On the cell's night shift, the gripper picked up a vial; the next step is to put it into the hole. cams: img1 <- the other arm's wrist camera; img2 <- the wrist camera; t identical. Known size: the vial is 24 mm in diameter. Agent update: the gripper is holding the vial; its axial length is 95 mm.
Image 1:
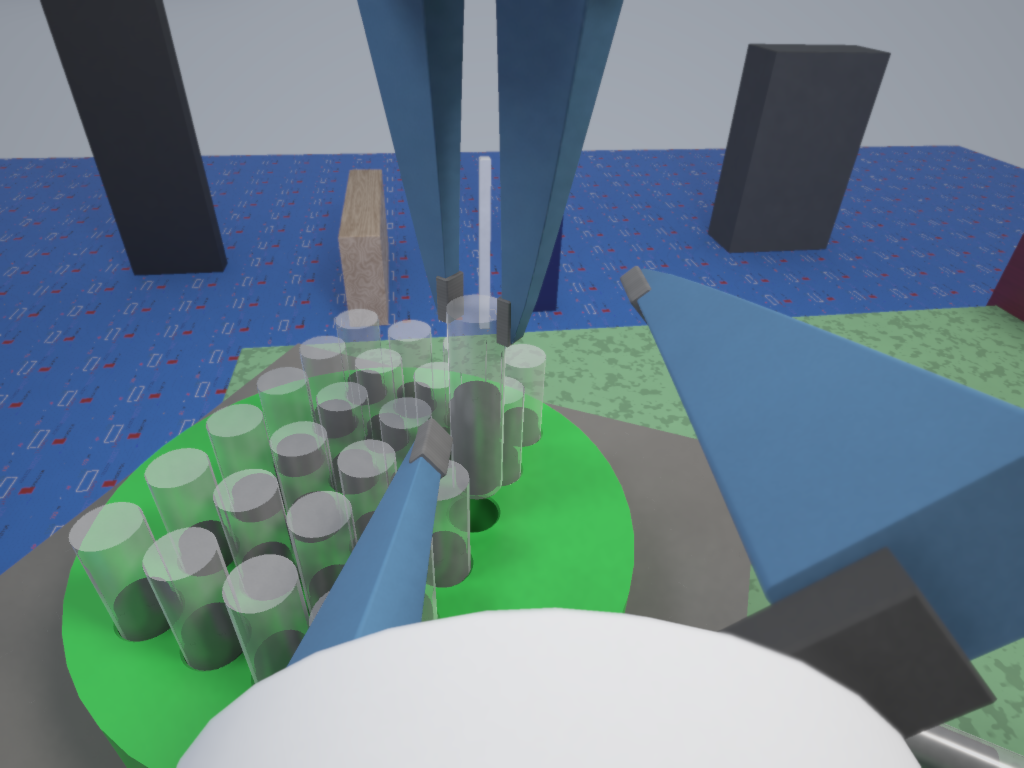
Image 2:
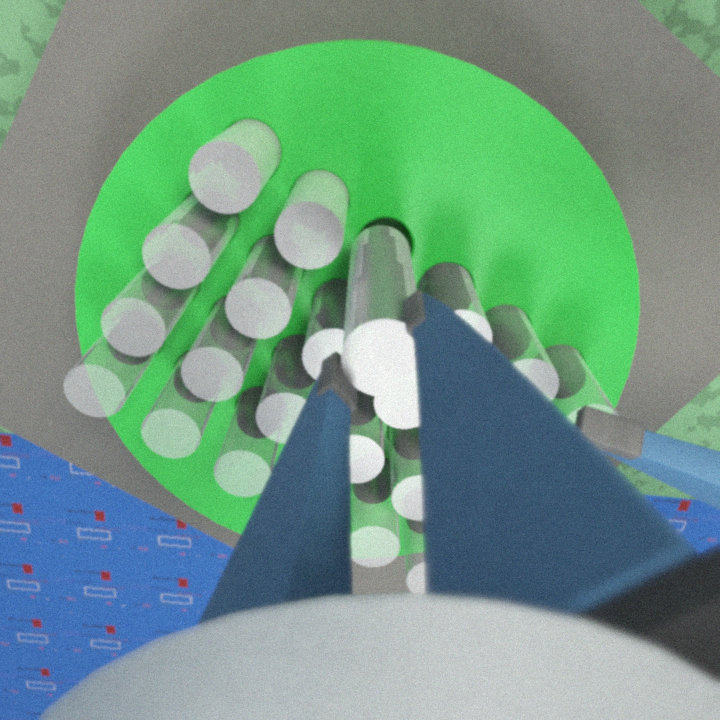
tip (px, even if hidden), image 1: (477, 482)
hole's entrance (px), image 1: (473, 512)
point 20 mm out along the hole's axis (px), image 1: (473, 482)
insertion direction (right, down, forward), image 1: [-0.03, 0.82, 0.57]
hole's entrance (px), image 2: (384, 246)
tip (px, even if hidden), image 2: (380, 253)
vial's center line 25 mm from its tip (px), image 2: (381, 274)
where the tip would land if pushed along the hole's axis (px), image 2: (379, 241)
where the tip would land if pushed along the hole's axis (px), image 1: (477, 508)

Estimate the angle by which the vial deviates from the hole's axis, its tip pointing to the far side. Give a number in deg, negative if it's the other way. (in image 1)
0

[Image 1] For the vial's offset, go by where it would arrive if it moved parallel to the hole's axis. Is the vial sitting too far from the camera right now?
Yes
